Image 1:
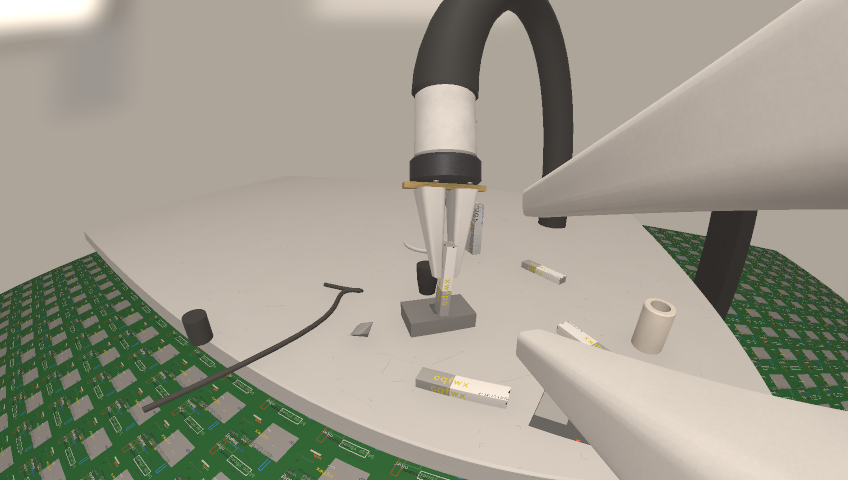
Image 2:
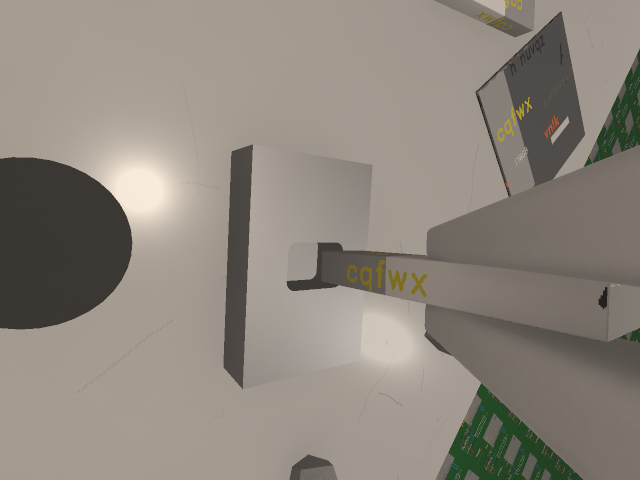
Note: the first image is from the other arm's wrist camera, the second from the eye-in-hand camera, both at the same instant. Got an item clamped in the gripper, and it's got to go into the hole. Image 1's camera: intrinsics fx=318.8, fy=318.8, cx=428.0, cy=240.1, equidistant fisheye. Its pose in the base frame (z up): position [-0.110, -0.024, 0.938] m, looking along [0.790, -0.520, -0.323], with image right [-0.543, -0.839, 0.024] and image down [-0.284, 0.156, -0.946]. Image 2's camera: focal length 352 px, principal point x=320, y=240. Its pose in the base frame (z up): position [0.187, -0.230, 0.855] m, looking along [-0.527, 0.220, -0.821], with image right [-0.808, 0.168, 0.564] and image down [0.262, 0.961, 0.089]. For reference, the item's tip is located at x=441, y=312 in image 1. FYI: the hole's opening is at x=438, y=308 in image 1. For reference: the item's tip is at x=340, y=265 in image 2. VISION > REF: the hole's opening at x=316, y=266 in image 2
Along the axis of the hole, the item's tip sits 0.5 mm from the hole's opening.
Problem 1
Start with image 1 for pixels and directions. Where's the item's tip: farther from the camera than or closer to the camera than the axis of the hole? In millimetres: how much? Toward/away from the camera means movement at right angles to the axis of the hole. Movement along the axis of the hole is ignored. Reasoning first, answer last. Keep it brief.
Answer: Image 1: leading end at x=441, y=312, hole at x=438, y=308
Image 2: leading end at x=340, y=265, hole at x=316, y=266
Let g be the gap along the axis, d the offset away from image 1's camera, and s the offset to the right in image 1
s ≈ 3.4 mm
In image 1 it looks -4.4 mm out along the axis: 0.86 g + 0.51 d = -4.4
In image 2 it looks 8.1 mm out along the axis: 0.58 g - 0.81 d + 0.09 s = 8.1
Solving: g = 0.4 mm, d = -9.3 mm
=> 9.3 mm closer
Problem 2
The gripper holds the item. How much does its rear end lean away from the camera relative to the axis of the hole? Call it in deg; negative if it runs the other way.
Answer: 1
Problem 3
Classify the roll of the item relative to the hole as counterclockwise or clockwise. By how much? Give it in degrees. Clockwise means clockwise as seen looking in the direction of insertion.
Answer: 0°
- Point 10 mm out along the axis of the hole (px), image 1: x=438, y=300
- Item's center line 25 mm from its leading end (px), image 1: x=443, y=291
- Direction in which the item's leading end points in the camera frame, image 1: [-0.09, 0.95, 0.30]
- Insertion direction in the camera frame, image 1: [-0.02, 0.95, 0.32]
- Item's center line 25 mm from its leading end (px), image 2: x=395, y=272
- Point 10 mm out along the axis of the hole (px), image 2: x=334, y=270
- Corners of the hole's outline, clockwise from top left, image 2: x=288, y=242, x=343, y=242, x=340, y=287, x=286, y=291
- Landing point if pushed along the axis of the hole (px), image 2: x=340, y=265
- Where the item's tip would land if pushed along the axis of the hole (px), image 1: x=441, y=312
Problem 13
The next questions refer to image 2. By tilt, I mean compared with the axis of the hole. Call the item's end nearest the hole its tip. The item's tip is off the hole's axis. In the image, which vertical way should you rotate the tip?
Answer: Up
